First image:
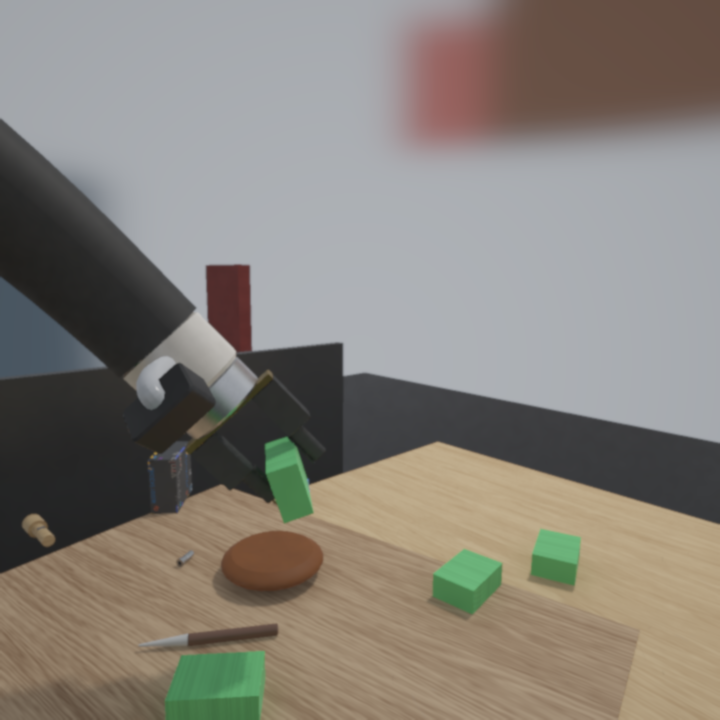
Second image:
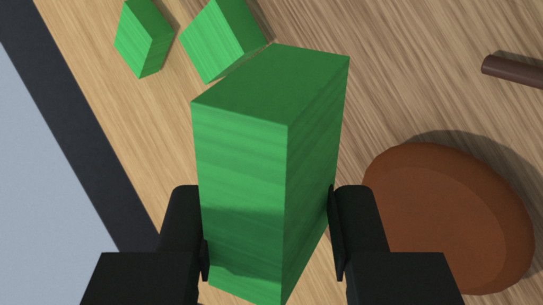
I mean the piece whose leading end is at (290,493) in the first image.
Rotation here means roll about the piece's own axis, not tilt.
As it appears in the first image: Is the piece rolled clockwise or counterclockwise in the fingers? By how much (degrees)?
25° clockwise

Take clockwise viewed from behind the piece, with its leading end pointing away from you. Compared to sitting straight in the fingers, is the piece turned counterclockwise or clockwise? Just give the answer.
counterclockwise

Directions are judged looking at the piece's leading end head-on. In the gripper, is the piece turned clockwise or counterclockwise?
clockwise

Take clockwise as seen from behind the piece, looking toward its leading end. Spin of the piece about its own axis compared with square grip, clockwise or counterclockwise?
counterclockwise
